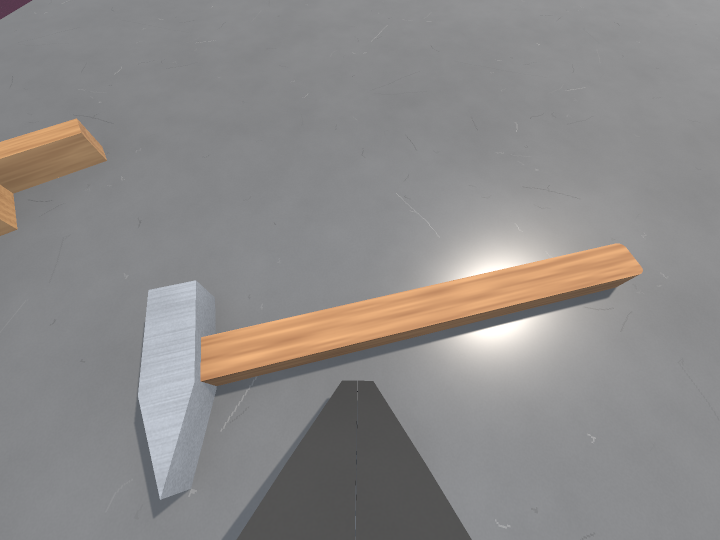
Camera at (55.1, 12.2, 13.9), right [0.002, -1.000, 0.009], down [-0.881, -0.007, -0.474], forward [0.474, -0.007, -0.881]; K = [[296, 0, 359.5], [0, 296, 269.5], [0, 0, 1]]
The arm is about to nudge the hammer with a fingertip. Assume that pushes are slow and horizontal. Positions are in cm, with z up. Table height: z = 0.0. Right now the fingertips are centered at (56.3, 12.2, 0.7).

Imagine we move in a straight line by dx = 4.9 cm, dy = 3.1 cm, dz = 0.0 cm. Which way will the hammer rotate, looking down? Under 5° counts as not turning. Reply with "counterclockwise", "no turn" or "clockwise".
counterclockwise

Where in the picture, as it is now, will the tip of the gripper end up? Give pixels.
(295, 287)

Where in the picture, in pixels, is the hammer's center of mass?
(222, 352)

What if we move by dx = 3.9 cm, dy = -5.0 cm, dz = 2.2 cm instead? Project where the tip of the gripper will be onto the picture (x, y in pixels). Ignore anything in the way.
(480, 289)

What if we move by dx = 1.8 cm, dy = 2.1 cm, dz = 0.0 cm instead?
(309, 352)

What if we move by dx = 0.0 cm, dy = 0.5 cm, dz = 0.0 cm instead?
(344, 395)
